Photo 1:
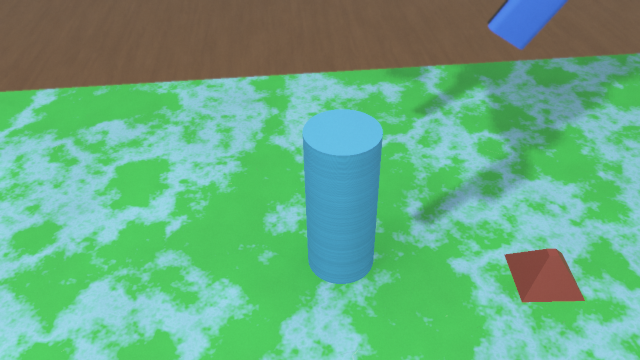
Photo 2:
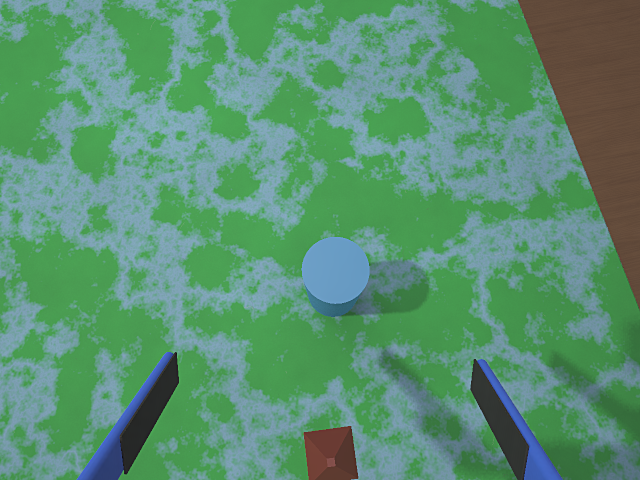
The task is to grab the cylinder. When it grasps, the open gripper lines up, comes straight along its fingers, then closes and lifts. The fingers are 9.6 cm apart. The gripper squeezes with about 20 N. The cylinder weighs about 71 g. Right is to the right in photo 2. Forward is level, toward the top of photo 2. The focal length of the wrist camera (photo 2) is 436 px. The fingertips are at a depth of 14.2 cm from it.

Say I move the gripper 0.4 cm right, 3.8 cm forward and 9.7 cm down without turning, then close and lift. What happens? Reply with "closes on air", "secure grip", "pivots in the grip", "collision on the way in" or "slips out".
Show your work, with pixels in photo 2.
Open fingertips: (246, 292) and (416, 296)
Their height above the table: 5.7 cm
Way in: clear.
The fingers overlap it by 2.6 cm from their tips.
Width at the pads: 3.2 cm
Once gripped, the pads press on it about 15° from head-on.
Weight: about 71 g
Center of mass: (333, 282)
The pads can hold that.
Answer: secure grip

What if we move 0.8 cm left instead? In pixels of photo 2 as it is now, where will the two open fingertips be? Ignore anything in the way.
(152, 367) and (445, 374)

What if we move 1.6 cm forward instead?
(182, 317) and (467, 324)
